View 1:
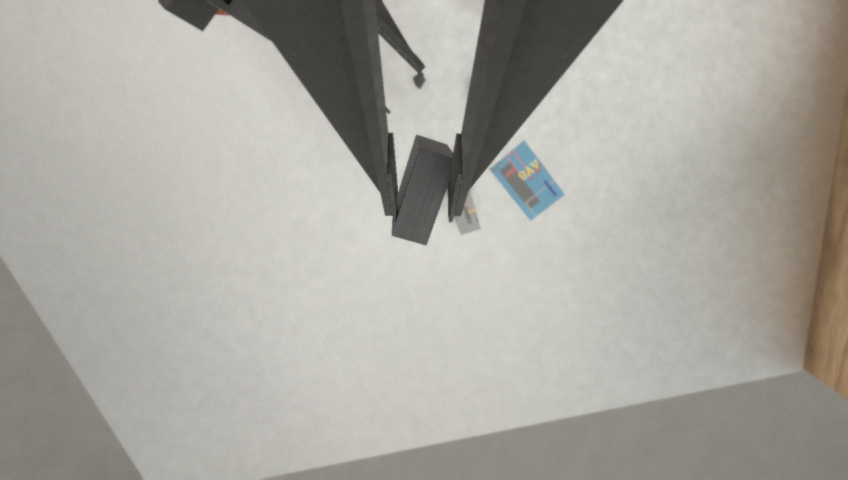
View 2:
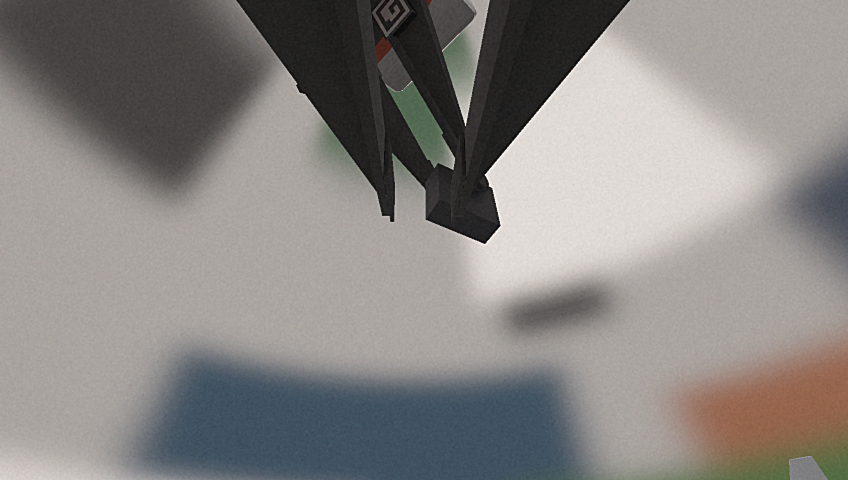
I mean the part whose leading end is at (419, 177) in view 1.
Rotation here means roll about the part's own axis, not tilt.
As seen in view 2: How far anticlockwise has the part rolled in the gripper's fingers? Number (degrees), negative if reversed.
17
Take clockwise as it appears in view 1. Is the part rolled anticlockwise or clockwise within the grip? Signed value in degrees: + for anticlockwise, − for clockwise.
-17
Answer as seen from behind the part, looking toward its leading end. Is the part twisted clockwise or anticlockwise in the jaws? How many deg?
17 deg clockwise
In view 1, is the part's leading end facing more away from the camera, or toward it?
away
